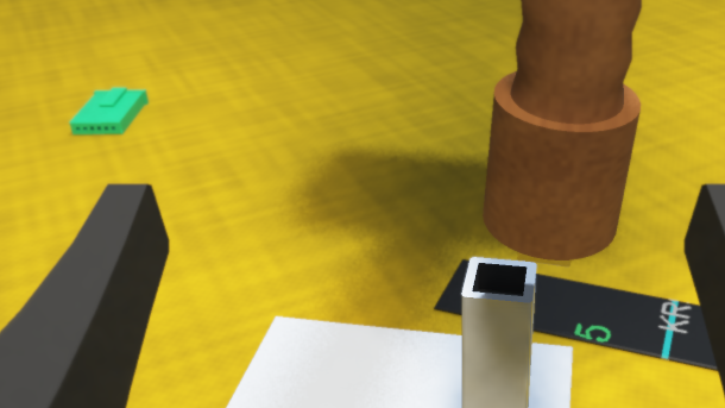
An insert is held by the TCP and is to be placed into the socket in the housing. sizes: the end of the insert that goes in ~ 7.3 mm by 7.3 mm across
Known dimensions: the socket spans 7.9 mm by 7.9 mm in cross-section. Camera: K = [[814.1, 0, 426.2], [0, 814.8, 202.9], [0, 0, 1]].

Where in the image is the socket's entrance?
(500, 278)
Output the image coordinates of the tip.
(544, 249)
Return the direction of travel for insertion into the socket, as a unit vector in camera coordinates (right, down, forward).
[0.02, 0.86, 0.51]
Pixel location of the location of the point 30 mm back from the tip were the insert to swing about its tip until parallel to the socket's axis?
(557, 46)
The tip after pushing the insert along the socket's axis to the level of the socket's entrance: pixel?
(540, 314)
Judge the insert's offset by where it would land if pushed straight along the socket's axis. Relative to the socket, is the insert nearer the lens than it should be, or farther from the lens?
Nearer
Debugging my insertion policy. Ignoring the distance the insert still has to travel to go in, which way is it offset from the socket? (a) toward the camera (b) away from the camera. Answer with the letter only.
a
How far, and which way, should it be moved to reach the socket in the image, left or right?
6.4 mm left
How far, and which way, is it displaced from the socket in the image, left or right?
6.4 mm right
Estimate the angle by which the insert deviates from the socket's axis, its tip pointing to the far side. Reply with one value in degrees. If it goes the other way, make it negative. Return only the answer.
0
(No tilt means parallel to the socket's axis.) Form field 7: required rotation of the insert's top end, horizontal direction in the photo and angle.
Left, 4°
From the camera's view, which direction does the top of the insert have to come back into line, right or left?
Left
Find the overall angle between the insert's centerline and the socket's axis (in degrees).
4°
